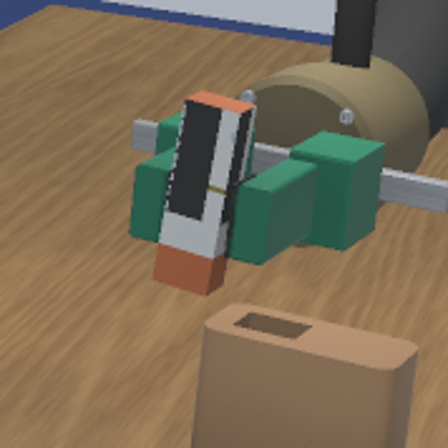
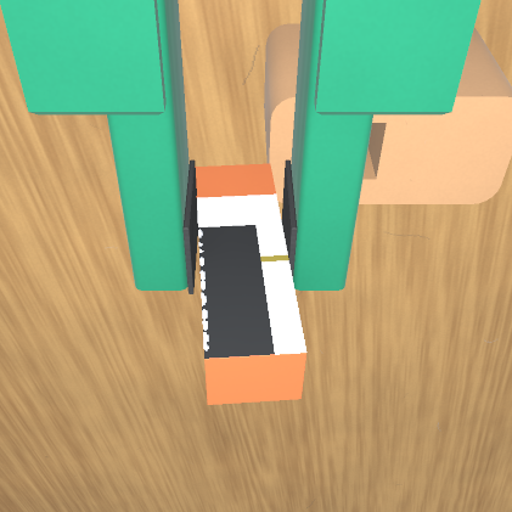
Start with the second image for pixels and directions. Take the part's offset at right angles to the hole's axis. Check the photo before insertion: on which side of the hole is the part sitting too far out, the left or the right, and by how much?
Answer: The left, 26.7 mm
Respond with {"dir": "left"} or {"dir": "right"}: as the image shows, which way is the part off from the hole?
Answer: {"dir": "left"}
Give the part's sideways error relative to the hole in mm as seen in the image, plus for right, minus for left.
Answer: -26.7 mm
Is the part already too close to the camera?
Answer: No
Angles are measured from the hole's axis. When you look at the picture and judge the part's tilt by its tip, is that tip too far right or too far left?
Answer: The tip is too far left.
